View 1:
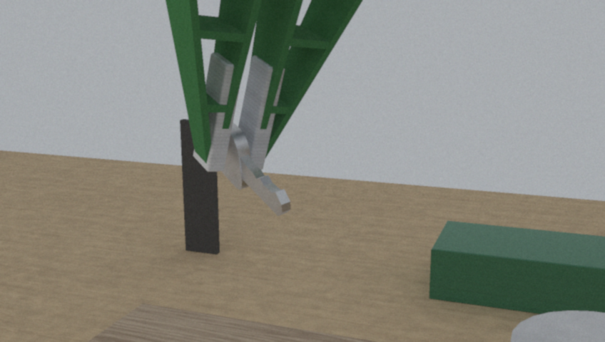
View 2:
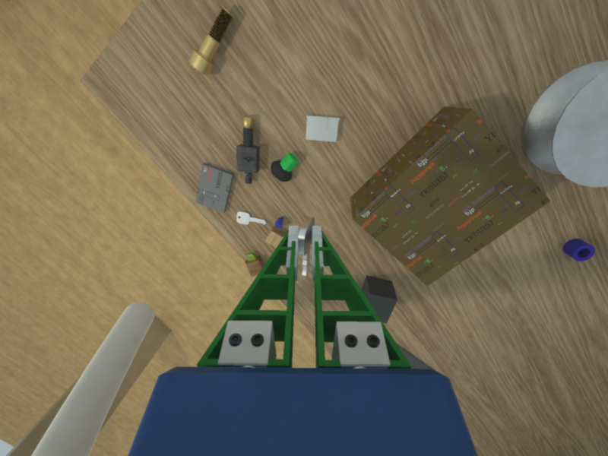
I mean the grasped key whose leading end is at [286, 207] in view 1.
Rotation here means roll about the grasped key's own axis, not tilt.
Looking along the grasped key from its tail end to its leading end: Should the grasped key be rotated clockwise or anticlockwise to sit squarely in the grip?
Anticlockwise
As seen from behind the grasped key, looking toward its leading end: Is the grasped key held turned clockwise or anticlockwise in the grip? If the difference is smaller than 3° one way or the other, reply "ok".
Clockwise
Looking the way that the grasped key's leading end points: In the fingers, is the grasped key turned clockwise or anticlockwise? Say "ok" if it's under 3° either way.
Clockwise
